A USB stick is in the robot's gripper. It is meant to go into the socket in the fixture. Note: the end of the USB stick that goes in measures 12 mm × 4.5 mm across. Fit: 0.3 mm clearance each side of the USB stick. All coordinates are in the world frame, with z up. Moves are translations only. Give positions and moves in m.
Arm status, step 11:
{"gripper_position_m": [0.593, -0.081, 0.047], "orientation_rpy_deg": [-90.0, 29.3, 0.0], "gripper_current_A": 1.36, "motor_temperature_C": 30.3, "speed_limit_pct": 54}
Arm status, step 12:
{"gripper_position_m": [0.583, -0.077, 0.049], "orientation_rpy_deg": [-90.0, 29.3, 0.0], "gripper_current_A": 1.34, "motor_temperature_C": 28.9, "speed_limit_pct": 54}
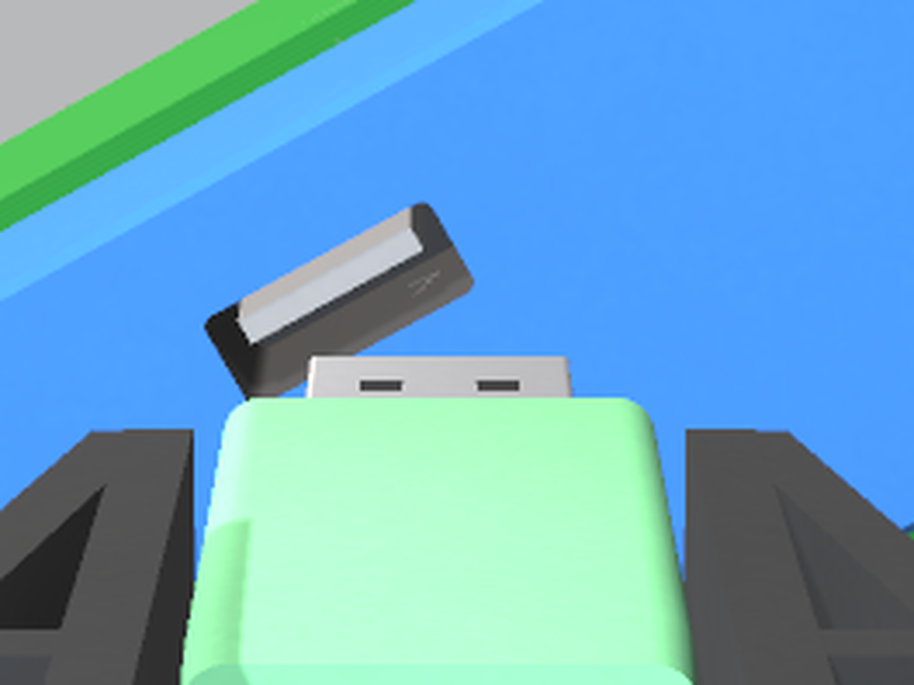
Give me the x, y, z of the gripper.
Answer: [0.583, -0.077, 0.049]
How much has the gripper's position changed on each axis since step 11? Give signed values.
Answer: [-0.010, 0.004, 0.002]
